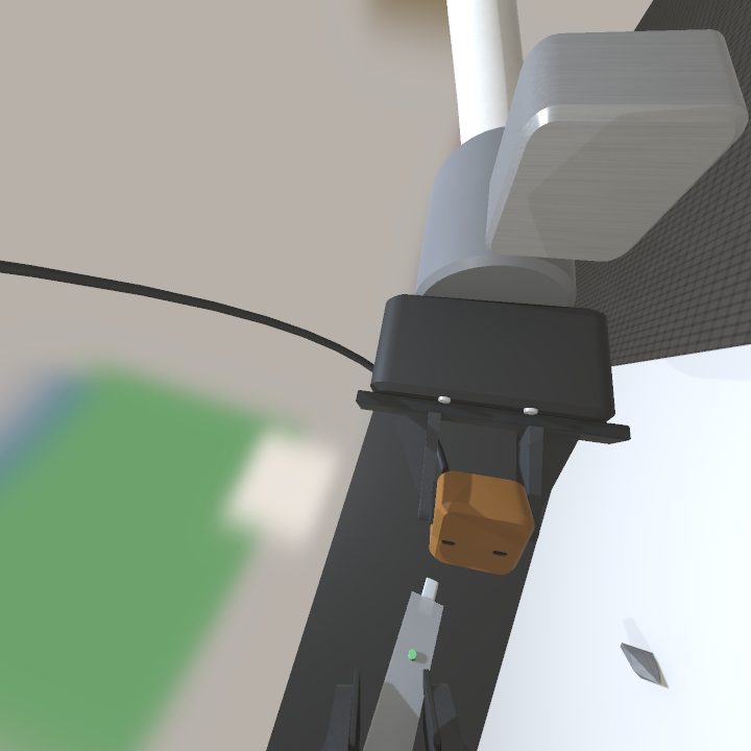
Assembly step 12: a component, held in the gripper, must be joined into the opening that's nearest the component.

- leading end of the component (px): (432, 580)
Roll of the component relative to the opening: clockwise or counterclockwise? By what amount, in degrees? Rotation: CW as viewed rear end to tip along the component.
Unclear from this view: somewhere between 12.0° clockwise and 24.0° counterclockwise. A closer look or another angle would help.
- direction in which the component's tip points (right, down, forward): [0.40, -0.47, 0.79]
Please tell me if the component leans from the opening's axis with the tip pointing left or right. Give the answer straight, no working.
right
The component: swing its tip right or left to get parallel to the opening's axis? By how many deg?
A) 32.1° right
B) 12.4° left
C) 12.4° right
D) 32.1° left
B
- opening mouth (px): (448, 543)
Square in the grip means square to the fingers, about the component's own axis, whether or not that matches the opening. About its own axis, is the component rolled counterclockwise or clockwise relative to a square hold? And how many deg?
Hard to tell from this view: probably between 11.0° clockwise and 26.0° counterclockwise. I'd look again from closer, or from another side.
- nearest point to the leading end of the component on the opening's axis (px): (448, 584)
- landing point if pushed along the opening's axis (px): (434, 540)
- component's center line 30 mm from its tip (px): (400, 704)
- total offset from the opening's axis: 5 mm
